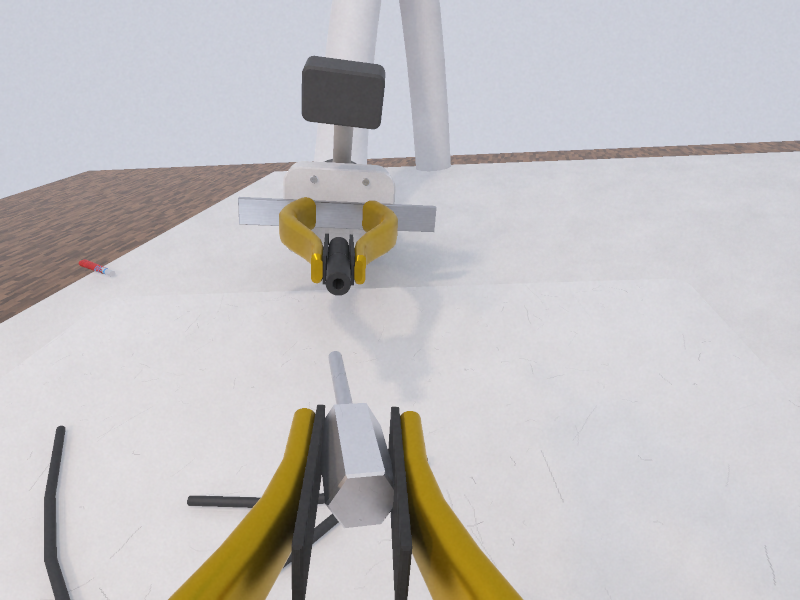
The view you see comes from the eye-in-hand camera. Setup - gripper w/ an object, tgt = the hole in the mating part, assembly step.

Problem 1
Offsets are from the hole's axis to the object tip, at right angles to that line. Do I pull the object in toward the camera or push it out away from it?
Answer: Pull it in toward the camera, 0.9 mm.

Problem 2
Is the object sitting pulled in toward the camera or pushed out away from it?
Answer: Pushed out away from the camera, 0.9 mm.

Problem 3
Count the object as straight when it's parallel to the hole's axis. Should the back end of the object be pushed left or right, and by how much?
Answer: Left, 5.9°

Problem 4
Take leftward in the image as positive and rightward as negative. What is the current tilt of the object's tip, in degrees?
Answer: 5.9°

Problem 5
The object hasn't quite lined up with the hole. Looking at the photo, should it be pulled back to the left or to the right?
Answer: It should be pulled back to the right.
